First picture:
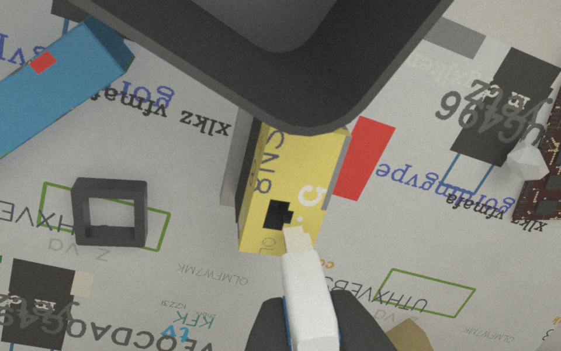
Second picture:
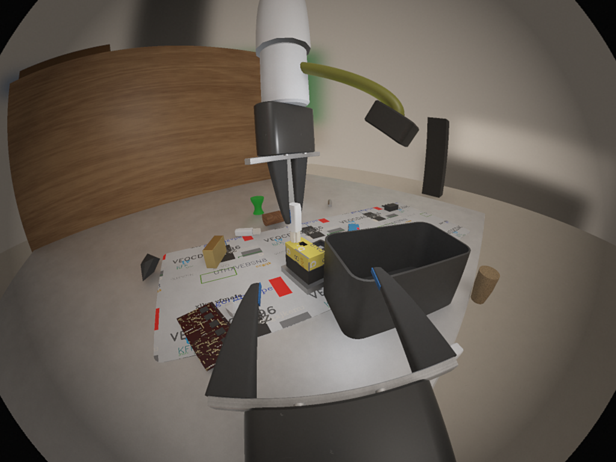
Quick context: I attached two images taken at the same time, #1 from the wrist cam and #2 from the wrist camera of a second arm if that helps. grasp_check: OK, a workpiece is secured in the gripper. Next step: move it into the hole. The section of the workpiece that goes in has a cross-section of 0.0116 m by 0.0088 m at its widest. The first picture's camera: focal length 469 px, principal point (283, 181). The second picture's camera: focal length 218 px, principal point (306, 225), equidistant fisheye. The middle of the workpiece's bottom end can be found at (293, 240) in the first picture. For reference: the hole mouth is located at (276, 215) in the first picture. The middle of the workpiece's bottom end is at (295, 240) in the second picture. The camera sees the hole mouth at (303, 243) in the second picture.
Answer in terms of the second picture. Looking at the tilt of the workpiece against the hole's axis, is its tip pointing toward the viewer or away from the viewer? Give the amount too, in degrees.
0°
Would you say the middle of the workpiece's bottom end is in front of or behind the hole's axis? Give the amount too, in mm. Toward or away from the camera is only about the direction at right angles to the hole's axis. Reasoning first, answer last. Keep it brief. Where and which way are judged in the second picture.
The second picture: tip at (295, 240), hole at (303, 243)
The first picture: tip at (293, 240), hole at (276, 215)
Let g be the gap along the axis, d the offset away from the second picture's camera, and s the offset to the right in the second picture
s ≈ -10.0 mm
In the second picture it looks 3.8 mm out along the axis: 0.88 g + 0.47 d + 0.01 s = 3.8
In the first picture it looks 4.5 mm across the axis (right is positive): -0.82 d - 0.57 s = 4.5
Solving: g = 3.7 mm, d = 1.5 mm
Answer: Behind, 1.5 mm
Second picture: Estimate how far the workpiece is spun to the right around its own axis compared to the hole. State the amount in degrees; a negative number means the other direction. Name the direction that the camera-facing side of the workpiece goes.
19
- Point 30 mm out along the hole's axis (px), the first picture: (286, 273)
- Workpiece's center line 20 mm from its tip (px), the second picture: (294, 226)
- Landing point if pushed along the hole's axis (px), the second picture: (295, 243)
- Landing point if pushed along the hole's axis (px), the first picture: (292, 233)
